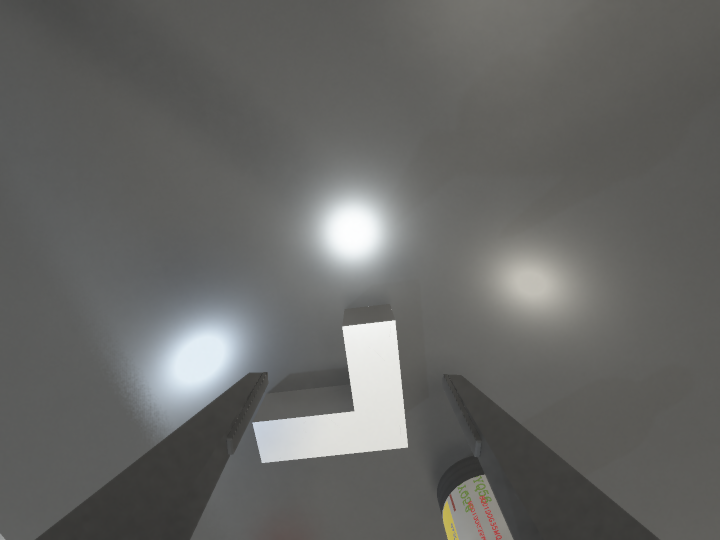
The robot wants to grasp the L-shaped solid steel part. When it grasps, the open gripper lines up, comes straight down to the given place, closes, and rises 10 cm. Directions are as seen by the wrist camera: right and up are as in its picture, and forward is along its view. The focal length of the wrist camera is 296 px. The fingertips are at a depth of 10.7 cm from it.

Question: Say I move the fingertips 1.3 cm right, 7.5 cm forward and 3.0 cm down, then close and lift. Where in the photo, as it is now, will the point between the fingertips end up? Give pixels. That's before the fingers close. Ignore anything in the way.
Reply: (377, 382)

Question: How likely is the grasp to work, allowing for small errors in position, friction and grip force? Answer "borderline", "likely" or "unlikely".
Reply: likely

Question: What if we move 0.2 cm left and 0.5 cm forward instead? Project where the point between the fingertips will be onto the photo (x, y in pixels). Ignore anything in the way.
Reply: (350, 373)

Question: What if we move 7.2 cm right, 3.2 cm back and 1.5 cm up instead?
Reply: (637, 364)

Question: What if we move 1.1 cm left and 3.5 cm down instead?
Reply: (326, 475)

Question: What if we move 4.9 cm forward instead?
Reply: (356, 344)
